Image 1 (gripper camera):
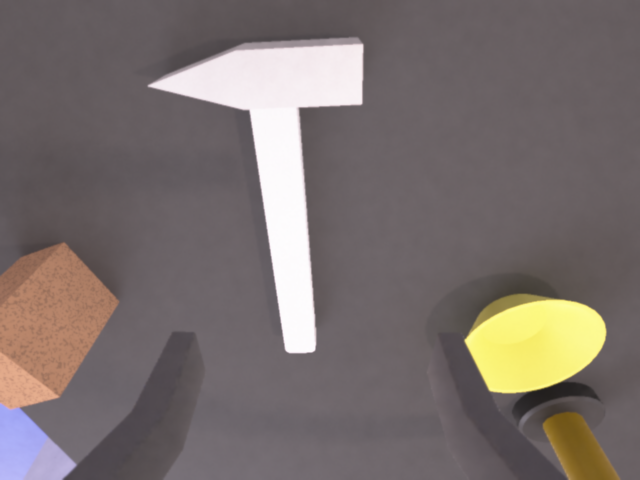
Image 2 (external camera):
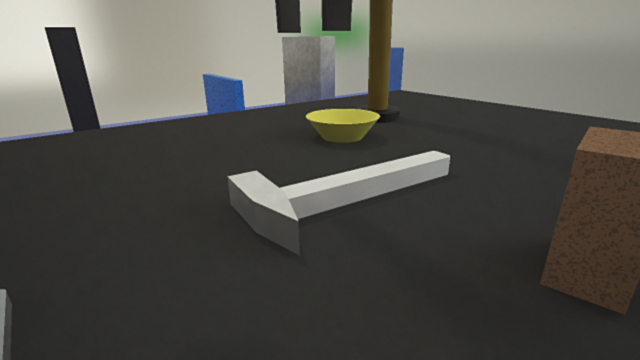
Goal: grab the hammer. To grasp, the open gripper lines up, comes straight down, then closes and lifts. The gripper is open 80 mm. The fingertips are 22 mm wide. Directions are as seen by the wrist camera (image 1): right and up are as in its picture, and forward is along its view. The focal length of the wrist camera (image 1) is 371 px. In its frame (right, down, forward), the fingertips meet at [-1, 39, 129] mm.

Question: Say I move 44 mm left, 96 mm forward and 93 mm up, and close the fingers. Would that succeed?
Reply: No

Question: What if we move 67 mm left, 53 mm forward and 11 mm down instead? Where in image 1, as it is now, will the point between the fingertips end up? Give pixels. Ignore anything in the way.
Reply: [180, 343]

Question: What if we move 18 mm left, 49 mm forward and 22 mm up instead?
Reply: [280, 276]

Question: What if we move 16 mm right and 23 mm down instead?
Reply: [362, 419]

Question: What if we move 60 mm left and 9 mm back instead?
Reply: [129, 362]

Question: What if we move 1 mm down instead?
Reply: [316, 355]

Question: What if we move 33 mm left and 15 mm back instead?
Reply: [207, 368]

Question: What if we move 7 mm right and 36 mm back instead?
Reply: [344, 398]
